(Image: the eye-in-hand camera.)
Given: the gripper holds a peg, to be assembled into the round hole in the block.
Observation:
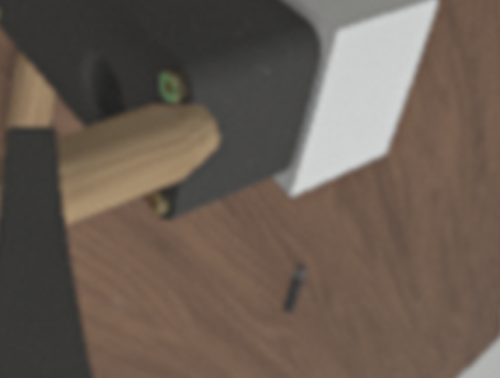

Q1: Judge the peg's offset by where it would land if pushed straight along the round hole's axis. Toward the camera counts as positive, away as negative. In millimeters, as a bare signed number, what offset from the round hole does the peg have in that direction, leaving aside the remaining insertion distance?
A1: 41.0

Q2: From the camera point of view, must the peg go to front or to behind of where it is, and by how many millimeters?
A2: To behind, 41.0 mm

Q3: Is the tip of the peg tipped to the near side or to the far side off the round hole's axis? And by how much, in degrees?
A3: 0.0 deg

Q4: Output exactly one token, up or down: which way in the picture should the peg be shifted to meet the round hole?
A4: up

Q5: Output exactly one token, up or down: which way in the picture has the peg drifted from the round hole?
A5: down

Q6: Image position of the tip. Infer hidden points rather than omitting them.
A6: [203, 128]

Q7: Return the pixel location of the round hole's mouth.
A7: [102, 94]

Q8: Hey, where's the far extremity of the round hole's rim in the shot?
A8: [88, 100]

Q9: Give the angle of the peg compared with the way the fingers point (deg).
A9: 63.0

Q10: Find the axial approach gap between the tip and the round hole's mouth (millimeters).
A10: 2.6

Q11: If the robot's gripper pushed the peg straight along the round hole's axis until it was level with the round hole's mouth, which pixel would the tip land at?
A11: [214, 124]
